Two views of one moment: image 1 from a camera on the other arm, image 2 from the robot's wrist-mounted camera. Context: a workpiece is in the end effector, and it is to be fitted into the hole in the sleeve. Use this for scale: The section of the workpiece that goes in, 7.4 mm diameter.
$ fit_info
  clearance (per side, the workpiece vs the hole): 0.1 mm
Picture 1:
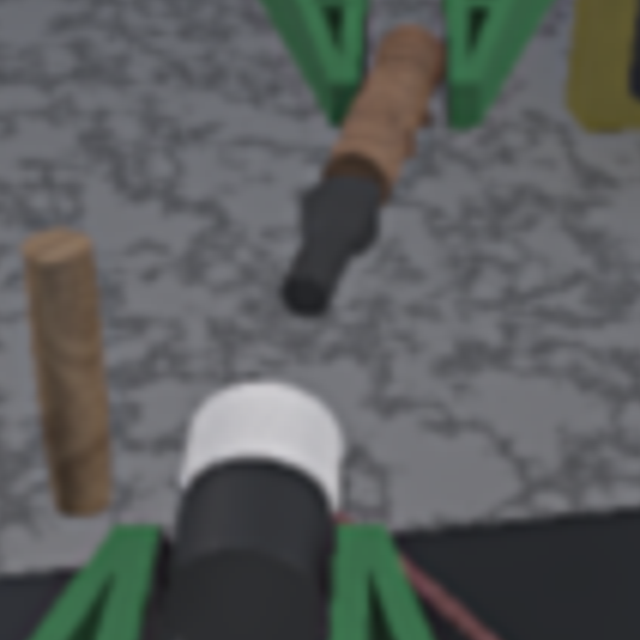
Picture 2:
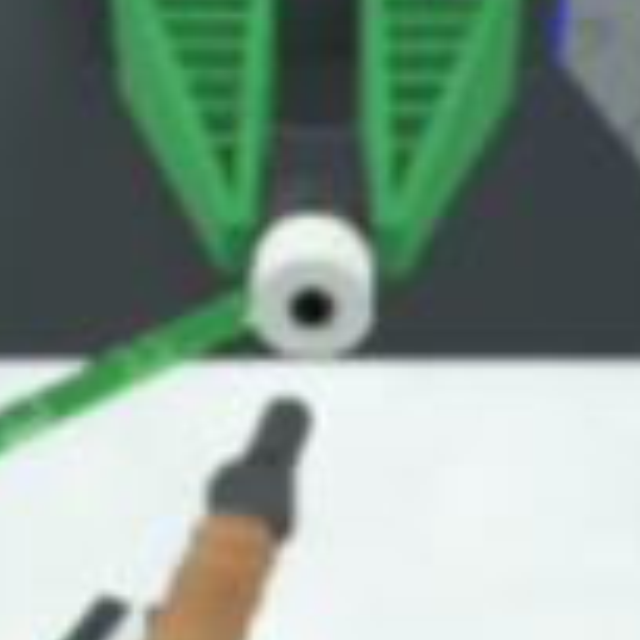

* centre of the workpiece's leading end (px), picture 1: [304, 297]
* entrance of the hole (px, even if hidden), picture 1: [265, 440]
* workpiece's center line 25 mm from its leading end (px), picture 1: [346, 204]
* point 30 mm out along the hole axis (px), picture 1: [283, 297]
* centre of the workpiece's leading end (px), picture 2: [289, 415]
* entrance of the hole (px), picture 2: [312, 308]
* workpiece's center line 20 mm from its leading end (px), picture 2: [254, 500]
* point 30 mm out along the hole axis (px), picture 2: [310, 415]
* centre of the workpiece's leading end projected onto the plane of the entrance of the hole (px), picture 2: [292, 308]
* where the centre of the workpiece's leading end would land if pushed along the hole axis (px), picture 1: [290, 441]

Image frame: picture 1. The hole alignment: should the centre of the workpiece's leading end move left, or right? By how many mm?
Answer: 2.9 mm left

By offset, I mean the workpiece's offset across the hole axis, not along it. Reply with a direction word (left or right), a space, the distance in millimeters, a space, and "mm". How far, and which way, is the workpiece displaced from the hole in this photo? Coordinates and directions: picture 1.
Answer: right 2.9 mm

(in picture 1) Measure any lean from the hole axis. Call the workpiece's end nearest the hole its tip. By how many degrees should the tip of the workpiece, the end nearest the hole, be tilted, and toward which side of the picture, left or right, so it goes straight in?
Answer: 11° to the right
